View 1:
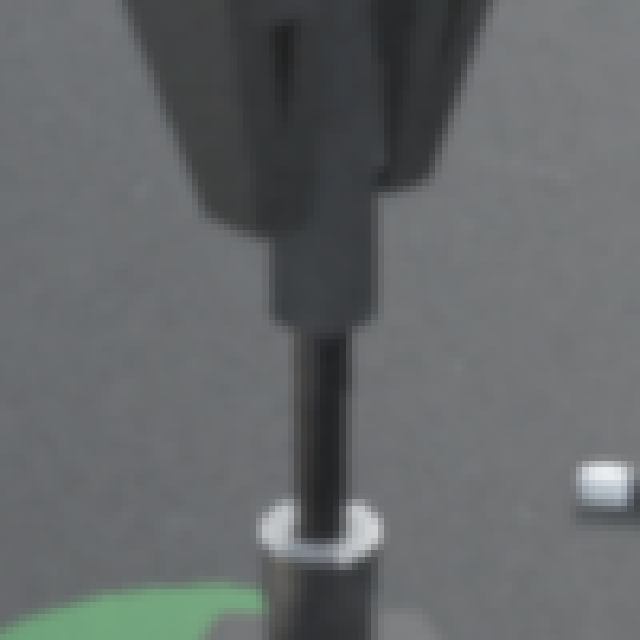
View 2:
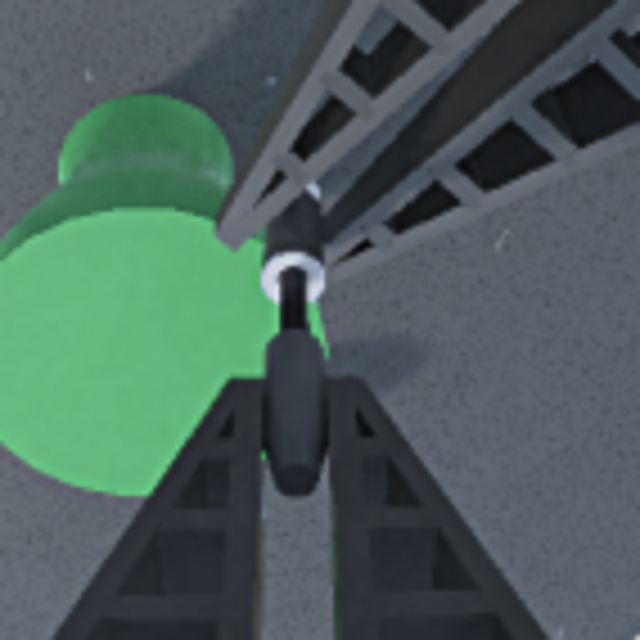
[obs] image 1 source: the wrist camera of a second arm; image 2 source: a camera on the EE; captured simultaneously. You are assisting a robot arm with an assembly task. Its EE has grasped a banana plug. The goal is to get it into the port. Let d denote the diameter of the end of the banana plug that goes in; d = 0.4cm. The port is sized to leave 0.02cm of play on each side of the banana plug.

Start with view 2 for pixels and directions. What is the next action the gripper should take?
It's lined up and straight, so push it straight in.
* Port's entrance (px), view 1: x=319, y=530
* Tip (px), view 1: x=321, y=529
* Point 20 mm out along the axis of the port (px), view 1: x=319, y=285
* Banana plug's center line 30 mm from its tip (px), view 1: x=323, y=148
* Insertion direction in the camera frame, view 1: [0.00, 0.84, 0.54]
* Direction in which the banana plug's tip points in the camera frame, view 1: [0.00, 0.84, 0.54]
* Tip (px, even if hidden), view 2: x=293, y=279
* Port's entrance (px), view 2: x=293, y=279
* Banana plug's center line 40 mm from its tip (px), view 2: x=296, y=467
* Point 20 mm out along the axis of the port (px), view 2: x=294, y=364
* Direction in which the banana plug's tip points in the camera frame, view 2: [-0.01, -0.53, 0.85]
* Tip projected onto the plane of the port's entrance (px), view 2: x=293, y=278
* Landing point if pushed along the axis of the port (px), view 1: x=321, y=531

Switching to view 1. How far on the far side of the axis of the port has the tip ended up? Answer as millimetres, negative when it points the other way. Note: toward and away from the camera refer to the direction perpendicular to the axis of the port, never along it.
-0.1
